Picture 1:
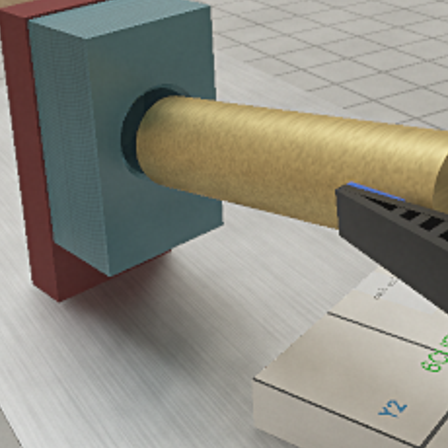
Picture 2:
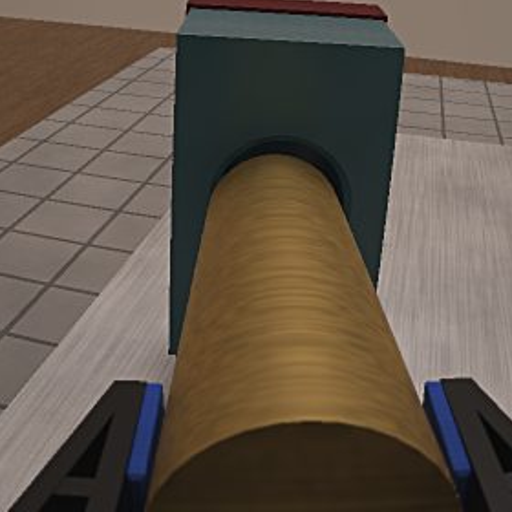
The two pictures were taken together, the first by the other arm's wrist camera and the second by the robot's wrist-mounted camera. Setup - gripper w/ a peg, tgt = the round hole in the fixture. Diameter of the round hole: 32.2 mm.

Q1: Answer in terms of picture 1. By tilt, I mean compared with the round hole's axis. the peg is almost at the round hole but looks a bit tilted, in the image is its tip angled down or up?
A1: its tip is angled down.

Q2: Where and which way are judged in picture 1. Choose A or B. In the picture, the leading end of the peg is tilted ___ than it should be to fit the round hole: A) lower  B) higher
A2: A

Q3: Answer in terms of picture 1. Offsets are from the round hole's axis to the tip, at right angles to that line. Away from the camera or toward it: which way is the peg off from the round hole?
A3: toward

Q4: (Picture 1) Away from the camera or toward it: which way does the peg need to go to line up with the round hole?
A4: away

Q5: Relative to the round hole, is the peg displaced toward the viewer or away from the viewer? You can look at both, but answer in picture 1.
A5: Toward the viewer

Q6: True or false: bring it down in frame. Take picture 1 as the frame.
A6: False

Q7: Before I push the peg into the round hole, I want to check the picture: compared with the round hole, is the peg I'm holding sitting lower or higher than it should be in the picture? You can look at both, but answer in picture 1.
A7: lower

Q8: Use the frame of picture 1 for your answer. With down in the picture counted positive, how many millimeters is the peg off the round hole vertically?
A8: 1.0 mm

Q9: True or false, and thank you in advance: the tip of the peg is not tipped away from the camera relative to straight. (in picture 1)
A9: False

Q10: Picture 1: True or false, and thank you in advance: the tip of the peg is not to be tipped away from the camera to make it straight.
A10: True

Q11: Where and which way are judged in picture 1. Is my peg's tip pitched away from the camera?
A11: Yes.
